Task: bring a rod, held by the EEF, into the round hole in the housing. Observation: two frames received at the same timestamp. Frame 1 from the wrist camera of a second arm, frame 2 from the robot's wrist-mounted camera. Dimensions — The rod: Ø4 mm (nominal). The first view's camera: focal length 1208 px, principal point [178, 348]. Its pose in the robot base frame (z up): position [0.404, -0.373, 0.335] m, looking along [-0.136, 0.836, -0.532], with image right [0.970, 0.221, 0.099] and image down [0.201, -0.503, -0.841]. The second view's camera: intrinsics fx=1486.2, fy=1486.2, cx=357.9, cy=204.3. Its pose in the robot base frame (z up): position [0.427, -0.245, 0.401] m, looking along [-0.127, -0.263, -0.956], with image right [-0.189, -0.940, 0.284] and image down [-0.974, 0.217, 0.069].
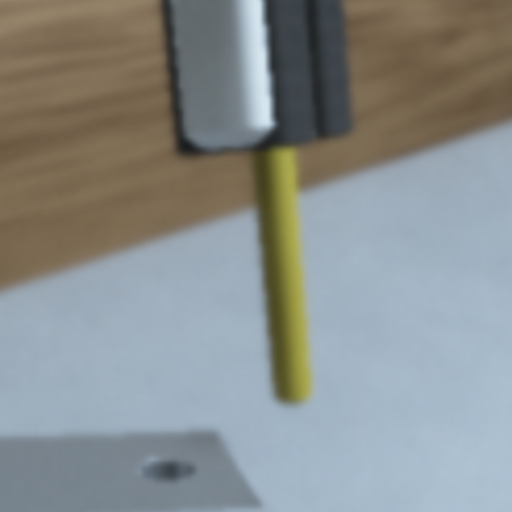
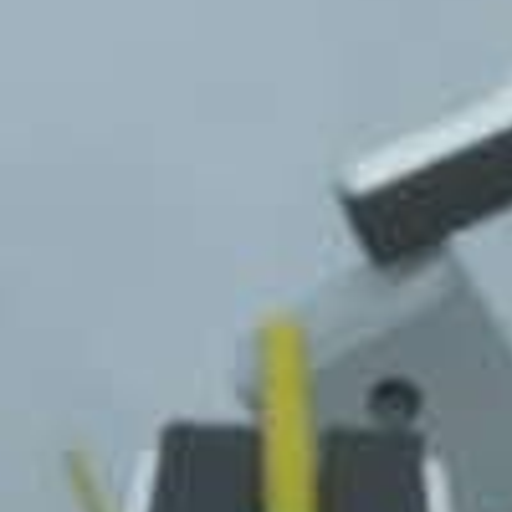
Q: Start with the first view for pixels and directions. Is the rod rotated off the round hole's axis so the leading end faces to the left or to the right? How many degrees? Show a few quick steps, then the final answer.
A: Leading end at [293, 400]
20 mm back along its center line: [276, 200]
If it were straight, that would be at [305, 199]
The difference has a component of 28.7 px to the left
At about 10.45 px/mm, that's 28.7 / 10.45 = 2.7 mm
Its back end leans asin(2.7 / 20) = 8° that way, so its leading end points to the right
=> right, 8°

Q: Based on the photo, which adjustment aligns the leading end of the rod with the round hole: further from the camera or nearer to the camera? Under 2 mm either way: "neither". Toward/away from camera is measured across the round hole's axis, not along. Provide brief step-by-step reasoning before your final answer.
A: The first view: leading end at [293, 400], round hole at [165, 469]
The second view: leading end at [280, 334], round hole at [395, 404]
Let g be the gap along the axis, d the offset away from the first view's camera, and s the offset to the right in the first view
s ≈ 12.2 mm
In the first view it looks 7.2 mm out along the axis: 0.93 g + 0.36 d - 0.02 s = 7.2
In the second view it looks -9.5 mm across the axis (right is positive): -0.99 d - 0.16 s = -9.5
Solving: g = 5.1 mm, d = 7.6 mm
=> nearer
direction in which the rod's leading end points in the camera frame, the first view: [0.11, 0.96, 0.24]
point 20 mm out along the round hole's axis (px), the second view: [409, 492]
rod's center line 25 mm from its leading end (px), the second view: [288, 480]
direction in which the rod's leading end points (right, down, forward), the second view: [-0.07, -0.38, 0.92]
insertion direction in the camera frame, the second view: [-0.04, -0.25, 0.97]
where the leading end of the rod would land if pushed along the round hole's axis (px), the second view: [281, 317]
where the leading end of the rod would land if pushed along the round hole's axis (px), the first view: [290, 448]

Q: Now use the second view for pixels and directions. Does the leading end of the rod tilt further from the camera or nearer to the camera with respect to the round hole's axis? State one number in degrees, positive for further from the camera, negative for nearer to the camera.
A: -8

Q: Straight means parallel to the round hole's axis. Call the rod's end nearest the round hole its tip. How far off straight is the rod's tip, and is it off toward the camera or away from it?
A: 8°, toward the camera
